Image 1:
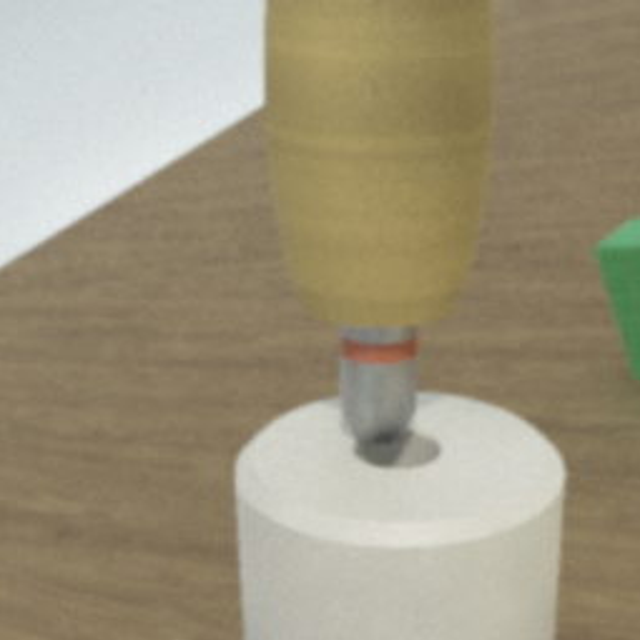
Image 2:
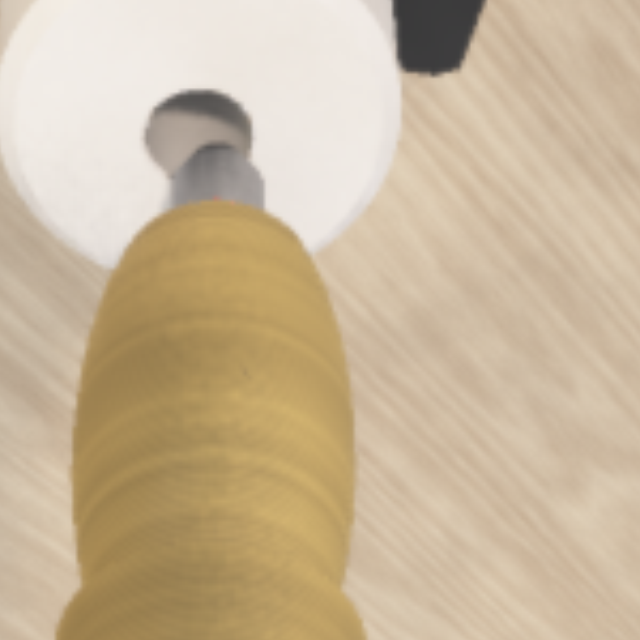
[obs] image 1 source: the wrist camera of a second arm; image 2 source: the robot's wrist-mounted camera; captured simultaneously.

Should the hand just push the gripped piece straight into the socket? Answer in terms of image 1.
Not yet. Swing the gripped piece's rear end 5° nearer to the camera, pivoting on its tip. Shift the gripped piece 1.3 mm to the right and 1.4 mm nearer to the camera. Then push it straight in.
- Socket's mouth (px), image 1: (397, 448)
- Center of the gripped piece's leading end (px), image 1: (378, 435)
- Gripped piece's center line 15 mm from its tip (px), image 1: (378, 215)
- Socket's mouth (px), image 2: (199, 138)
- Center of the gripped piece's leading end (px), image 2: (218, 166)
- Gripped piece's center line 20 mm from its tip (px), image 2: (214, 418)
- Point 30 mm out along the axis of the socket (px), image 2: (205, 490)
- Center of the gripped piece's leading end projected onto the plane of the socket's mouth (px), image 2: (217, 163)
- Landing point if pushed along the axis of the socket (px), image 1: (378, 439)
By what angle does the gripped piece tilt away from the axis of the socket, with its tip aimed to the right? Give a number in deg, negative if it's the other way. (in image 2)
1
